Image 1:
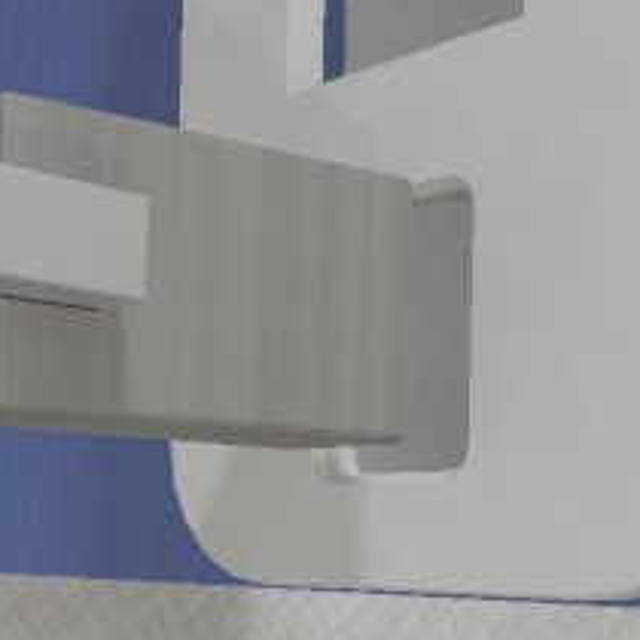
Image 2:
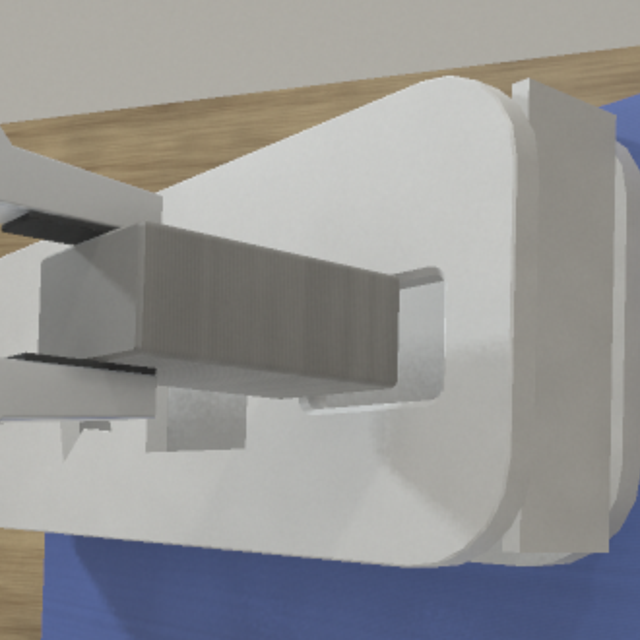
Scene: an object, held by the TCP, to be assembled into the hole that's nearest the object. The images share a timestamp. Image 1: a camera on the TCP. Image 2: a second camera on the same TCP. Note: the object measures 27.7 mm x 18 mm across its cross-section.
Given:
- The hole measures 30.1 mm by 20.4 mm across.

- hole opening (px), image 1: (388, 336)
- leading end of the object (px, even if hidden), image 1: (348, 319)
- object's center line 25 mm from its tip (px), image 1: (168, 293)
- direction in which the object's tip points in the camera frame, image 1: [0.85, 0.03, 0.52]
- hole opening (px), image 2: (366, 345)
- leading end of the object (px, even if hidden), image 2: (336, 341)
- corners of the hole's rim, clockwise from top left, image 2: (305, 299), (440, 271), (437, 398), (302, 409)
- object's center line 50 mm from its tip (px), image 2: (87, 301)
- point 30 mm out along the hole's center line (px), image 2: (233, 323)
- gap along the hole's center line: 6.1 mm
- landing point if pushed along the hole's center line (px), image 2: (361, 345)
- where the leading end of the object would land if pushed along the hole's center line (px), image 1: (388, 325)
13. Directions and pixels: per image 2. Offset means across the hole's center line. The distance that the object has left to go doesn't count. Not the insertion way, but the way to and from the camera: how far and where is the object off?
1.2 mm too far from the camera
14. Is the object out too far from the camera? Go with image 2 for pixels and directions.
Yes
